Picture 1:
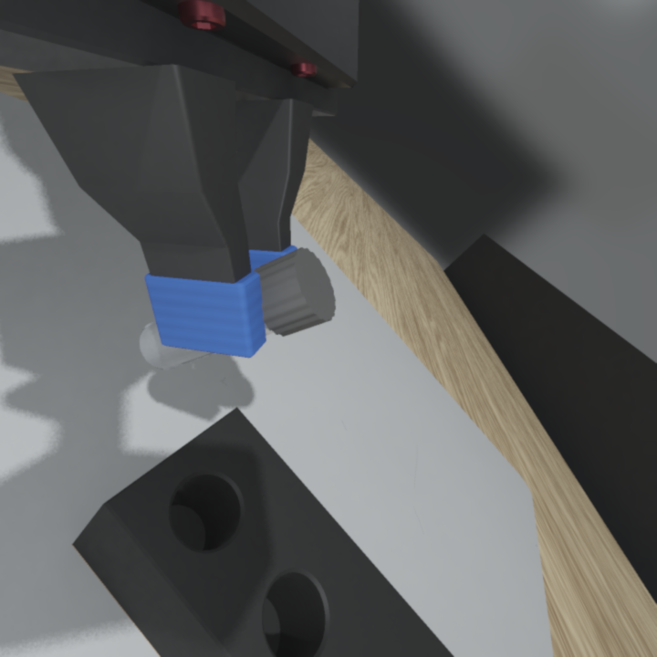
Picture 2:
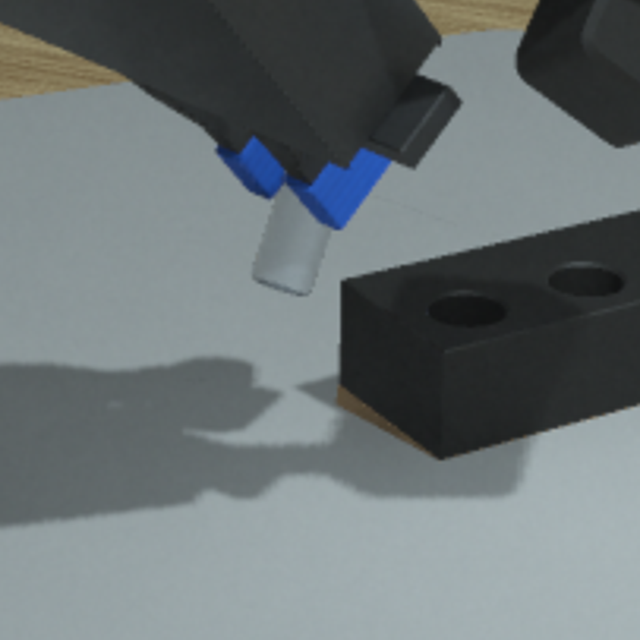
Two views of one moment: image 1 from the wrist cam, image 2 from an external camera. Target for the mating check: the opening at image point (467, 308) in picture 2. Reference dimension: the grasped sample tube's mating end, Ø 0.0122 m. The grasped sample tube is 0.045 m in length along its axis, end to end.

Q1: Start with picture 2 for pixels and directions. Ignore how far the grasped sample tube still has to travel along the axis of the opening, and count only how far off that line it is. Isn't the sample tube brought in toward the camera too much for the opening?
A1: Yes

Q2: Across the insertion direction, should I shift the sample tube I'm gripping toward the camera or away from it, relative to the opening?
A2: I should shift it away from the camera.

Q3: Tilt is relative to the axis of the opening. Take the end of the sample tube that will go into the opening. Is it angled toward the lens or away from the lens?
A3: Toward the lens

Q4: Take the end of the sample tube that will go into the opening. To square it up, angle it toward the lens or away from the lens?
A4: Away from the lens
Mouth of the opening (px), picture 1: (209, 508)
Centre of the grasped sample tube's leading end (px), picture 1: (160, 346)
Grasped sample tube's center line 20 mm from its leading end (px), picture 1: (221, 322)
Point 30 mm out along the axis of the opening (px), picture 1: (282, 446)
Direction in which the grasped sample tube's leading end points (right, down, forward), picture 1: [-0.87, 0.29, 0.39]
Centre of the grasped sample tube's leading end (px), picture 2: (279, 287)
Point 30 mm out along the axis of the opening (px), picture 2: (472, 171)
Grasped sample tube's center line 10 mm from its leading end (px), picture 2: (295, 239)
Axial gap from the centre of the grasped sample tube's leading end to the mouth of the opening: 8 mm
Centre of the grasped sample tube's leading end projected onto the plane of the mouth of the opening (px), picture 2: (279, 326)
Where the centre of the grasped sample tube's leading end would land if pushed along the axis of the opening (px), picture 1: (148, 365)

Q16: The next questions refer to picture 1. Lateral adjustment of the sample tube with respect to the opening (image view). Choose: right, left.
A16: Right

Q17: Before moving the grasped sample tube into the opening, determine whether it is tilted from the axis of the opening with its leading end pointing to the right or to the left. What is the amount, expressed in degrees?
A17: 25° left

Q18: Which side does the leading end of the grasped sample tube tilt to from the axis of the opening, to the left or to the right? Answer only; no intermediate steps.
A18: Left

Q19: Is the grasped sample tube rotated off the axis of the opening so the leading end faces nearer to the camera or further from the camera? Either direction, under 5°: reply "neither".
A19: neither
